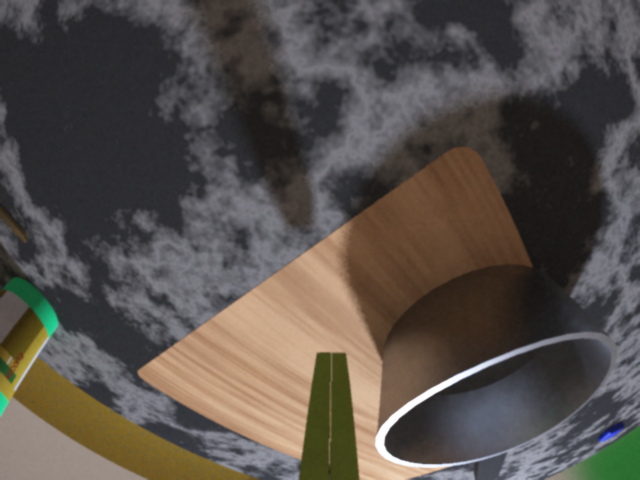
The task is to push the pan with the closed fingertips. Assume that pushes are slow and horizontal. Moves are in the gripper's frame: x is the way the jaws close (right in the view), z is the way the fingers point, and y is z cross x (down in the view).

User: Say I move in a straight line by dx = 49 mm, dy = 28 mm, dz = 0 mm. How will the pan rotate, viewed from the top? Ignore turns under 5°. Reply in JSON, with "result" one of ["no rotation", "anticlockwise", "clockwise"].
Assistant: {"result": "no rotation"}

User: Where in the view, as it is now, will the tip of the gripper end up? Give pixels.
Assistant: (431, 391)

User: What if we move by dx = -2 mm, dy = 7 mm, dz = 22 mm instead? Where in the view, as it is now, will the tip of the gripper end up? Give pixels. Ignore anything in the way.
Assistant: (327, 333)

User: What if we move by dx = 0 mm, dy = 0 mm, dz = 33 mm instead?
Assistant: (331, 305)

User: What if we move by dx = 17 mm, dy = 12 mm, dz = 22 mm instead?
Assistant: (367, 340)

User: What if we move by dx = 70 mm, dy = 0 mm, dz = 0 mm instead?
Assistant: (492, 352)

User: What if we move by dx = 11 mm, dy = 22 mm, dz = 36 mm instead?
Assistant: (351, 331)
